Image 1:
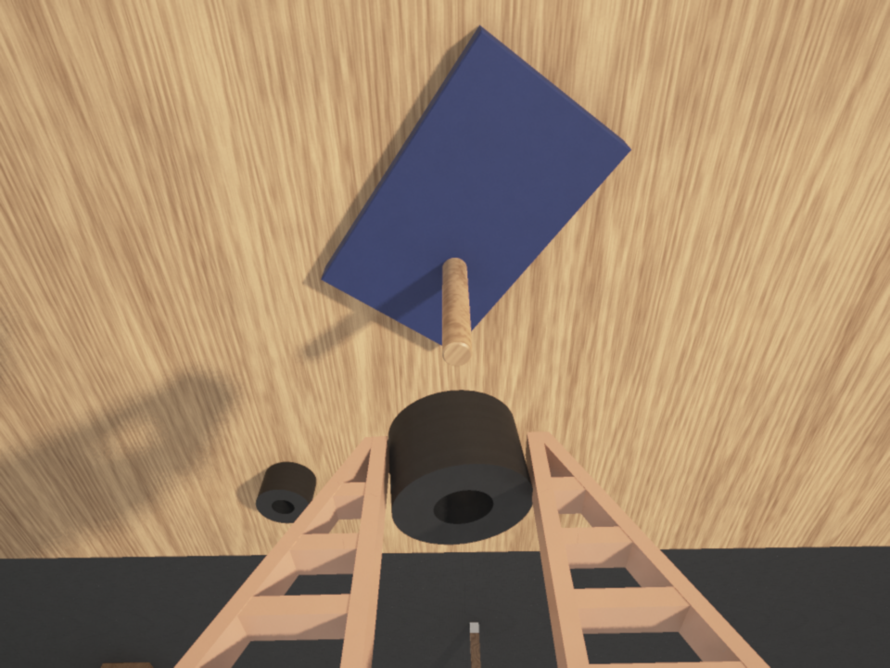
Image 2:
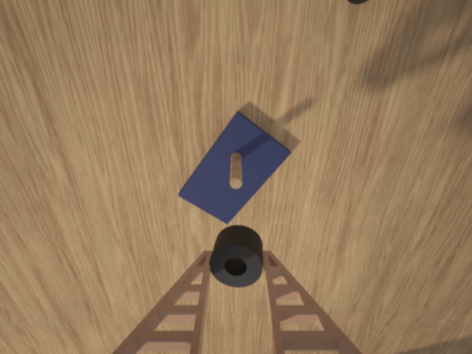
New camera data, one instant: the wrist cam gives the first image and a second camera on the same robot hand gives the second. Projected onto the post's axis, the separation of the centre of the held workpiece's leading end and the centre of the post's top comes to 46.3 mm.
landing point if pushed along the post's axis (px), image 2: (238, 201)
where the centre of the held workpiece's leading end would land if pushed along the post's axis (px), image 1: (450, 312)
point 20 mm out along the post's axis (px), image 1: (458, 401)

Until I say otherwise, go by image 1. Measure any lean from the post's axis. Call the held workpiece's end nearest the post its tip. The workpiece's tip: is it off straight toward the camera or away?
Toward, by 5°.

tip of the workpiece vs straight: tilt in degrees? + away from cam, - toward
-5°
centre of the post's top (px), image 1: (457, 355)
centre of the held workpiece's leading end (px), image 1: (451, 433)

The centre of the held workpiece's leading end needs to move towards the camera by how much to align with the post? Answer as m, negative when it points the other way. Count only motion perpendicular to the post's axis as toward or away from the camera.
-0.015

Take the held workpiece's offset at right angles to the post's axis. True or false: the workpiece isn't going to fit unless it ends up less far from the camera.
False
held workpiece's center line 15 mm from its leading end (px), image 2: (236, 262)
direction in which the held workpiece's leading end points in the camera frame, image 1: [-0.12, -0.65, 0.75]
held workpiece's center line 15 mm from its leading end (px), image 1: (461, 494)

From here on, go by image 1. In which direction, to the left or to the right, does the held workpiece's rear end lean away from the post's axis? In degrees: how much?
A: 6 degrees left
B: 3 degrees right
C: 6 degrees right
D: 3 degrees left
C

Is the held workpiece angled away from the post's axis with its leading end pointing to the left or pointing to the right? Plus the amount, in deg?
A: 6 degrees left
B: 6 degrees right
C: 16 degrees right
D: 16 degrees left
A
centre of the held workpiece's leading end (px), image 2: (239, 244)
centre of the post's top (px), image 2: (236, 183)
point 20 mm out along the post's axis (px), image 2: (236, 198)

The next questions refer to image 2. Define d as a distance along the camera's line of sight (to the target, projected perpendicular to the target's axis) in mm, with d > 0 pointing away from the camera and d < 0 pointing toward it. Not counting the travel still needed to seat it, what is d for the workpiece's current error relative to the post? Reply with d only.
15

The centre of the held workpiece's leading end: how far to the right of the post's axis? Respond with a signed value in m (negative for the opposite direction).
0.002
